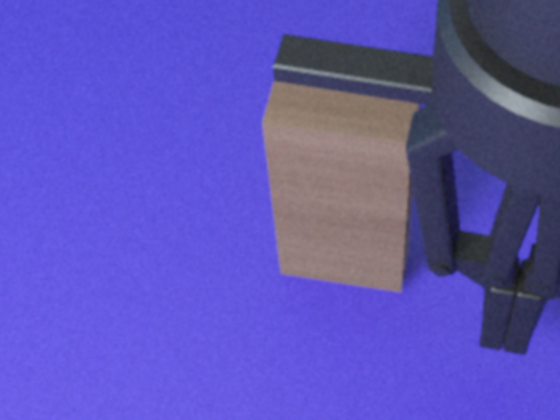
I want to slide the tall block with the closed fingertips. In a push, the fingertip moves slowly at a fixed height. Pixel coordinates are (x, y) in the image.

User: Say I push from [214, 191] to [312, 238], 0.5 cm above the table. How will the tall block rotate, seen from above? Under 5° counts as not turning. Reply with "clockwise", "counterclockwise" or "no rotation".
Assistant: no rotation
